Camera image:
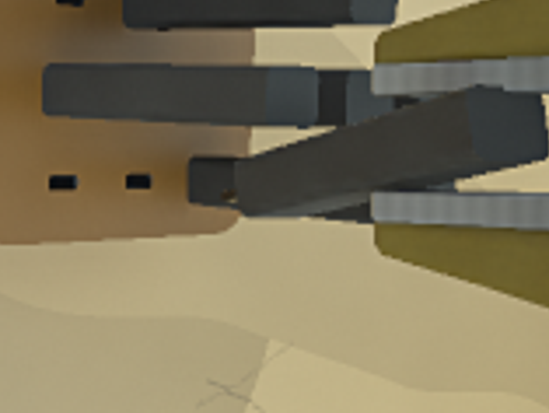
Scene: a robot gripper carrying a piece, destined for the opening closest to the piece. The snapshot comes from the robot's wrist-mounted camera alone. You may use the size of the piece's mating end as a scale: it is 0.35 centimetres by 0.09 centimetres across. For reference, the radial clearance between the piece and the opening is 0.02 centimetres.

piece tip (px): (236, 197)
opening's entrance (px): (63, 183)
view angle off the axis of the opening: 45°
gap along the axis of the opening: 19.9 mm
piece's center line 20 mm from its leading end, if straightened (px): (430, 217)
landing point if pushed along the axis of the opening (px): (85, 182)
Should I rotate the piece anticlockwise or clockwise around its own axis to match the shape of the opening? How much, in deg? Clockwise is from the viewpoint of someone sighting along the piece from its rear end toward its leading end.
Unclear from this view: somewhere between 6° clockwise and 29° anticlockwise. A closer look or another angle would help.
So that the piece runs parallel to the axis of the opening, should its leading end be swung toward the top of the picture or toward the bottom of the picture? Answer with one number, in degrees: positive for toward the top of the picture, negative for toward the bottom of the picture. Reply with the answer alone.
13
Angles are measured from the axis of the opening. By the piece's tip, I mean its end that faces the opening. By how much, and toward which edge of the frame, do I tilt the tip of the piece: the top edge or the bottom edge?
13° toward the top edge
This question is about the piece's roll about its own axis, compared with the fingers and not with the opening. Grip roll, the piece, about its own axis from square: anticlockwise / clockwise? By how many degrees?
Can't tell exactly from this view: somewhere between 26° clockwise and 8° anticlockwise. A closer look or another angle would help.
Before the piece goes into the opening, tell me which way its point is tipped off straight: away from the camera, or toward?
Away
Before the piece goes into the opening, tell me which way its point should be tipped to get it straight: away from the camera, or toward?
Toward
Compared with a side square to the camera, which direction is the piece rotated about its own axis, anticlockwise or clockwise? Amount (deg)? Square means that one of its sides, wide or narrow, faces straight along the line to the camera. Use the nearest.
Can't tell exactly from this view: somewhere between 35° clockwise and 1° clockwise. I'd look again from closer, or from another side.
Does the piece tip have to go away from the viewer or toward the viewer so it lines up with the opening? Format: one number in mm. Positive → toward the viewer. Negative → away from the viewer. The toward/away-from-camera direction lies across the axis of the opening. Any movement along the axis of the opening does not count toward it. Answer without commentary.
3.3
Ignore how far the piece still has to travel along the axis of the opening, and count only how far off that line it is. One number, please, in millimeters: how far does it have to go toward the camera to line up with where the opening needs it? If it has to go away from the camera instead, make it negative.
+3.3 mm
